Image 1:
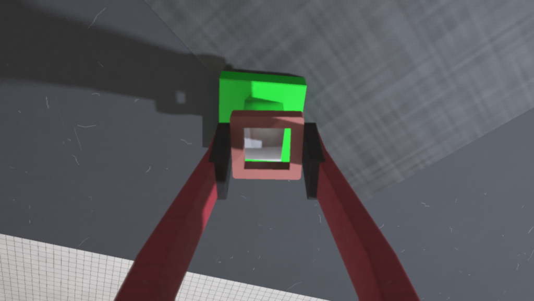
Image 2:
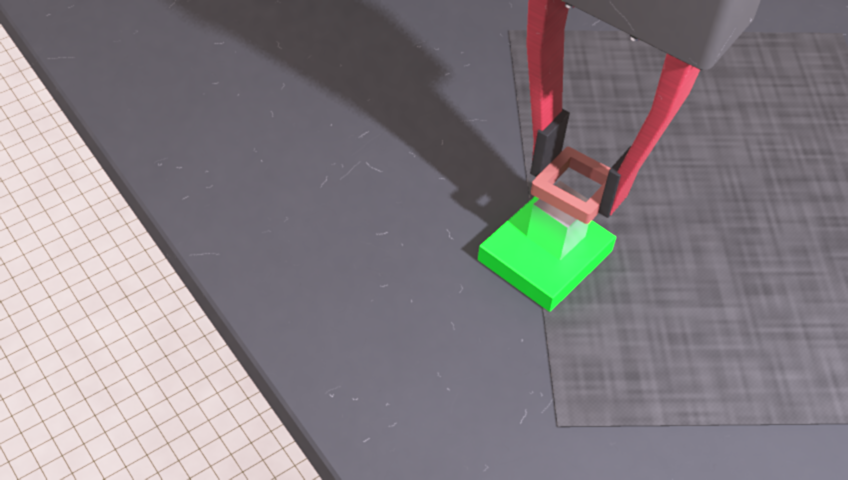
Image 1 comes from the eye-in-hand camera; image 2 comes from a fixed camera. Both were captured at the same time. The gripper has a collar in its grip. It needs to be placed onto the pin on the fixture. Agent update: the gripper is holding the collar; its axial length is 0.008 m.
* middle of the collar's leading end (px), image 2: (576, 190)
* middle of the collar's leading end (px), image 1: (267, 141)
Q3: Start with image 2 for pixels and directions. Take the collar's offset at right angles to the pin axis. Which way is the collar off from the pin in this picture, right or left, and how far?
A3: Right, 4.9 mm
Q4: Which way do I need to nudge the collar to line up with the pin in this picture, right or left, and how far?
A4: Left, 4.9 mm
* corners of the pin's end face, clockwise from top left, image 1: (241, 122), (285, 125), (280, 161), (239, 158)
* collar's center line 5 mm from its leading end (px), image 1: (266, 146)
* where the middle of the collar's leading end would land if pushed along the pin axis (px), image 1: (267, 133)
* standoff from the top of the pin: 0.86 cm
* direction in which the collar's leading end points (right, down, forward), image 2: [-0.04, 0.65, 0.76]
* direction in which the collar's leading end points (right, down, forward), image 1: [0.03, -0.50, 0.87]
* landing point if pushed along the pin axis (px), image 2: (573, 200)
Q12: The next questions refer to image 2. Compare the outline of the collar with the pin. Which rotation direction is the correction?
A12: Clockwise
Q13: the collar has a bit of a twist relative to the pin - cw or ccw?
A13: ccw
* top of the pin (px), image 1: (261, 142)
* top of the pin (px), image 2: (563, 203)
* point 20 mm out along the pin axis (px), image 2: (569, 179)
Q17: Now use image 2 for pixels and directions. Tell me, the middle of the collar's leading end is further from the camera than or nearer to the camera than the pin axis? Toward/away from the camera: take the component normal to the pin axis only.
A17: further
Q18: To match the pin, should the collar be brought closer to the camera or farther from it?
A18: Closer
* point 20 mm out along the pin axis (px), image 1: (261, 162)
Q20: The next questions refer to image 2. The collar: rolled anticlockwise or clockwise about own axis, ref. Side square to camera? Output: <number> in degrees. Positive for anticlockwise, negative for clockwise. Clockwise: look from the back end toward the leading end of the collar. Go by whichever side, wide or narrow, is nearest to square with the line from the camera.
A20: -22.9
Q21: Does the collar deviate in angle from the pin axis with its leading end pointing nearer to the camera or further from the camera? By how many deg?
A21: 2.9° nearer
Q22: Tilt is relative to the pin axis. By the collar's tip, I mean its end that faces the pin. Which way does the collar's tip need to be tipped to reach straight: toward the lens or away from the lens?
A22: Away from the lens, by 2.9°.
